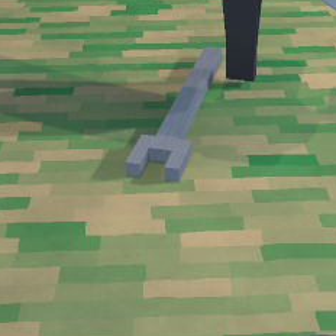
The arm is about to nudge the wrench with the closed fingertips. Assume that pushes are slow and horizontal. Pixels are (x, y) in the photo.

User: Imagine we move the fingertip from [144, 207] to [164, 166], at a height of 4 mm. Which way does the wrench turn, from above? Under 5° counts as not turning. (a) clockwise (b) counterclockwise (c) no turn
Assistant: c
